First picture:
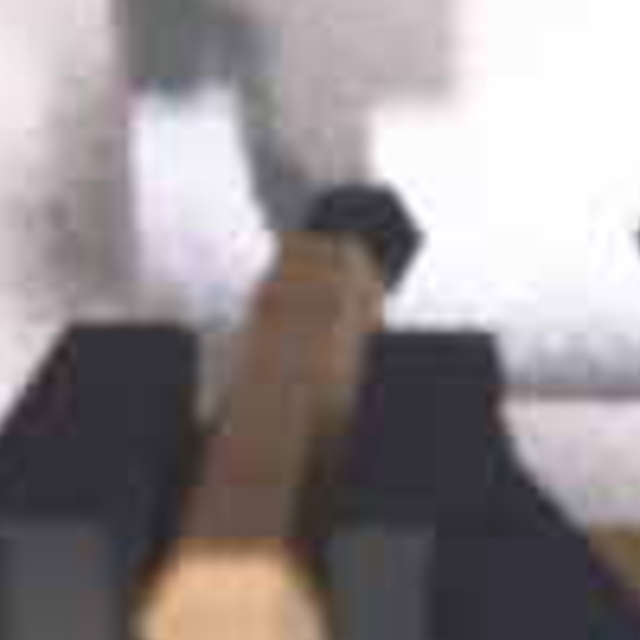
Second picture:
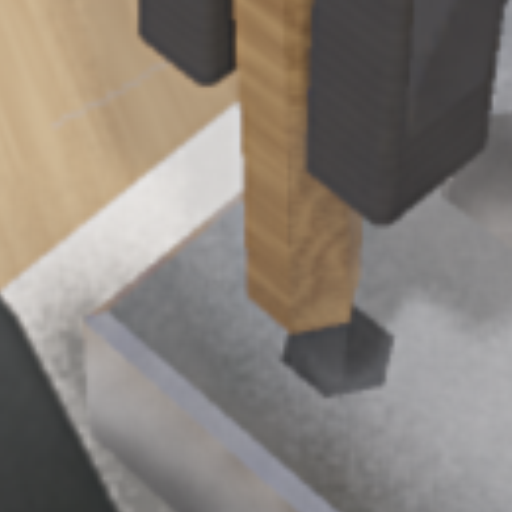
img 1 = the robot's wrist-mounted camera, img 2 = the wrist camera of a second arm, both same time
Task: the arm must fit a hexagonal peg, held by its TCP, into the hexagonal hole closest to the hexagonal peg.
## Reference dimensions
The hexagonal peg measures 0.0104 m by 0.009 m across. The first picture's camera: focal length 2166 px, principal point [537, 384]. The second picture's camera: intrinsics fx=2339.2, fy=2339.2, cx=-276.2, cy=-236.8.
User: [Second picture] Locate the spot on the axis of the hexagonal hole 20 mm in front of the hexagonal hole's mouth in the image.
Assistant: [346, 221]
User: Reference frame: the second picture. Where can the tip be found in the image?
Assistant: [304, 289]
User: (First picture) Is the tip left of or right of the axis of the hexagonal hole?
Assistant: left
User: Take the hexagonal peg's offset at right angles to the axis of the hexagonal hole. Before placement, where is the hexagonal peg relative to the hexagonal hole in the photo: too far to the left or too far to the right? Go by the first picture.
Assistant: It's too far to the left.
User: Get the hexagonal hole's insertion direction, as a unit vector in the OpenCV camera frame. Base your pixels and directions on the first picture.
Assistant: [-0.02, -0.30, 0.95]
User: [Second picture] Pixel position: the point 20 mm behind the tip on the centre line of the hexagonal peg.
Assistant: [302, 160]
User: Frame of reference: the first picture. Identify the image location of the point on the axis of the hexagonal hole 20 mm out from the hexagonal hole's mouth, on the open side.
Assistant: [345, 306]
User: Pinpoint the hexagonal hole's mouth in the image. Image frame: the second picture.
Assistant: [337, 348]
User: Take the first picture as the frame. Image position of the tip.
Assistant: [319, 290]
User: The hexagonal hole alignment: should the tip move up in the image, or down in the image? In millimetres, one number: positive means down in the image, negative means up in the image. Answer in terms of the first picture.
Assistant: -1.9
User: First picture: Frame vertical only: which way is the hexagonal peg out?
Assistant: Toward the bottom
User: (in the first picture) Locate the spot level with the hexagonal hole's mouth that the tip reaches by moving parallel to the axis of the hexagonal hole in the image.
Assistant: [327, 262]
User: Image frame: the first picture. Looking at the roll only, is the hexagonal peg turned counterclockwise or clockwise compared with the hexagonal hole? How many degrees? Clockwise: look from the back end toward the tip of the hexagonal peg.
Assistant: clockwise, 1°
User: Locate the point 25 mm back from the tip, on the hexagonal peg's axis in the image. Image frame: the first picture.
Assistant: [290, 405]
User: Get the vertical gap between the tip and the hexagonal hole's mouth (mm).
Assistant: 8.6 mm
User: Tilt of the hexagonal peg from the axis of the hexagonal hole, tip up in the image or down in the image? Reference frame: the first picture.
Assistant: up
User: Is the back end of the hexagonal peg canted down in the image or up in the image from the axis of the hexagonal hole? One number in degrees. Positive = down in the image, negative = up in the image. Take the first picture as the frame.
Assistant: 3
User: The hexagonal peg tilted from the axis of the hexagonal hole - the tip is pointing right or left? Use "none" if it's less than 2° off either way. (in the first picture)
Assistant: none
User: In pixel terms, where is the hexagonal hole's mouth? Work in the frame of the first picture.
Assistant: [360, 239]
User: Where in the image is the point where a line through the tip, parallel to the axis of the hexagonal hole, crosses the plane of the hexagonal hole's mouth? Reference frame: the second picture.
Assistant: [301, 342]
